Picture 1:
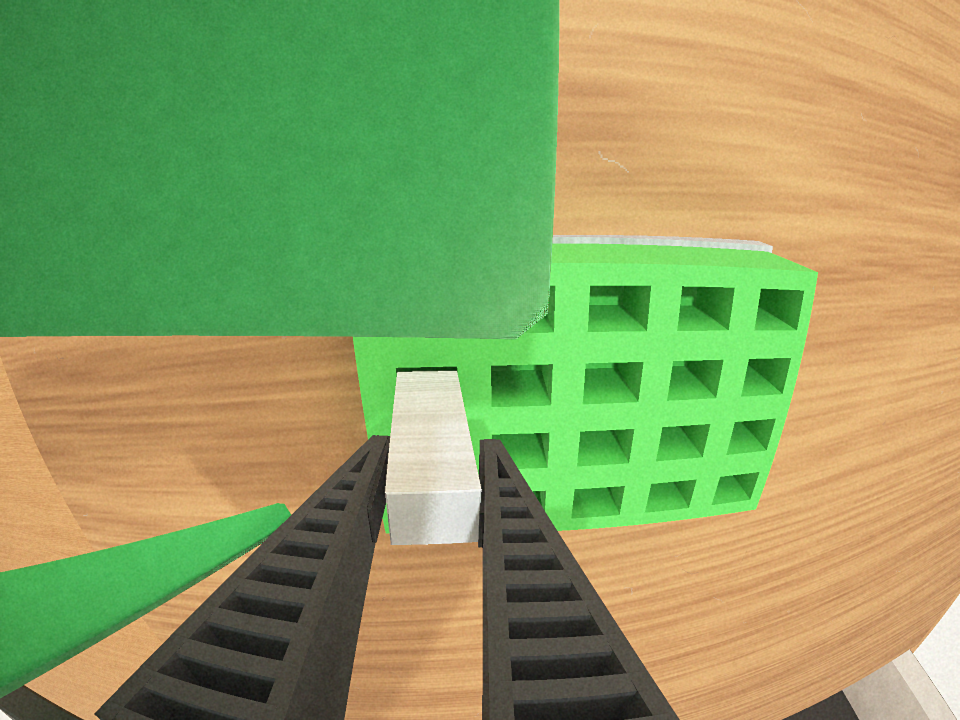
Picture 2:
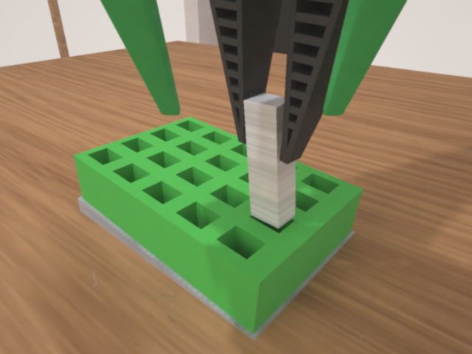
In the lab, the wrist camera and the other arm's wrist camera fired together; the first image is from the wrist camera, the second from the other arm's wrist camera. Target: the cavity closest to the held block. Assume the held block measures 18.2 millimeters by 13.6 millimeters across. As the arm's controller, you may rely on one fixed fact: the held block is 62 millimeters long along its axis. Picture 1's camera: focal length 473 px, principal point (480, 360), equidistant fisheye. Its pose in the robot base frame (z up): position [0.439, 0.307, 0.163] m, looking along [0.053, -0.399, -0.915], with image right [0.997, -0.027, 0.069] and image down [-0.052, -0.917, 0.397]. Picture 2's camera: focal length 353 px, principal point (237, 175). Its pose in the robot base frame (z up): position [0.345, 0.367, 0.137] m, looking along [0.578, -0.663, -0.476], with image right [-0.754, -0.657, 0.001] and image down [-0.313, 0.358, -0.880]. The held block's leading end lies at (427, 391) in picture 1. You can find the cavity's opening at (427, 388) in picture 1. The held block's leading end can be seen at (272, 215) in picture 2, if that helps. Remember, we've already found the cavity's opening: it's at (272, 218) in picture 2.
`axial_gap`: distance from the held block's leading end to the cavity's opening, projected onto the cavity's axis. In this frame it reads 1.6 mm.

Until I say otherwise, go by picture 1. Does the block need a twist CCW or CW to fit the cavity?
It needs a 3° twist CCW.
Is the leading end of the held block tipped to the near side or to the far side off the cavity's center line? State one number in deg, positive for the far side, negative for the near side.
+5
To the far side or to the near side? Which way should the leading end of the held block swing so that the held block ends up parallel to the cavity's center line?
Near side
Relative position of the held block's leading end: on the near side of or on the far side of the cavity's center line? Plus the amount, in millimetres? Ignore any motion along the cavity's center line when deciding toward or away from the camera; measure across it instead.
Far side, 0.3 mm
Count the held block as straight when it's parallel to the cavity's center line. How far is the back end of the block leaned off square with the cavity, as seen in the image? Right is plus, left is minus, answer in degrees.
6°
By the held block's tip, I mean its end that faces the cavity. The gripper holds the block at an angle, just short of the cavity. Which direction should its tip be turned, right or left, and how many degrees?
Right, 6 degrees
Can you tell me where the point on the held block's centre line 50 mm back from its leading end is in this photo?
(432, 486)
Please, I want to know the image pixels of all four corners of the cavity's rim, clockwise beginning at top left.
(395, 367), (457, 366), (459, 407), (400, 408)
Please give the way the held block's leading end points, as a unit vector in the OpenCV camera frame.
[-0.12, -0.35, 0.93]
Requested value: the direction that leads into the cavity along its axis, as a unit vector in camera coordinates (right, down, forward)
[0.00, -0.40, 0.92]
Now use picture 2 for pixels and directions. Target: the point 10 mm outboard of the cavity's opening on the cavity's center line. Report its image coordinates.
(274, 202)
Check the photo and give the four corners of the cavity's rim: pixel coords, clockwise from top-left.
(249, 216), (266, 205), (295, 220), (279, 233)
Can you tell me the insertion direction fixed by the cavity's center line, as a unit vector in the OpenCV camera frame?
[-0.05, 0.85, 0.52]
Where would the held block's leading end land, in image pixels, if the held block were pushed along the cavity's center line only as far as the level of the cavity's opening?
(272, 218)
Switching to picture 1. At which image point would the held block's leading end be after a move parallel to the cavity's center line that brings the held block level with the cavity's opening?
(428, 389)
